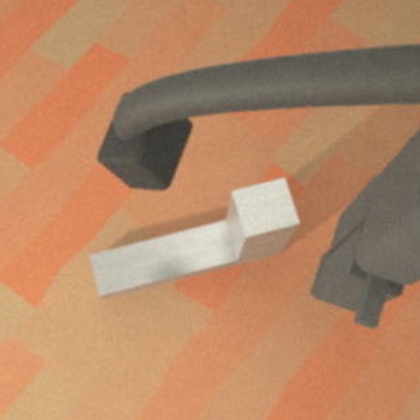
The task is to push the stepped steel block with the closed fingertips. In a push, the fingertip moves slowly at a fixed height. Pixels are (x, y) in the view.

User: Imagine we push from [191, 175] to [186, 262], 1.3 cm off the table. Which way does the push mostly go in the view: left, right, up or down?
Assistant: down

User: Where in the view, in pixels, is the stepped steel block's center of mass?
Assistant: [218, 240]

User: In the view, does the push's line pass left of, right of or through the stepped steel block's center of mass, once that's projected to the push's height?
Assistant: Left of it

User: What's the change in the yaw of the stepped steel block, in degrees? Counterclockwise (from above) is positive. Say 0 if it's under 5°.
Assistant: 37
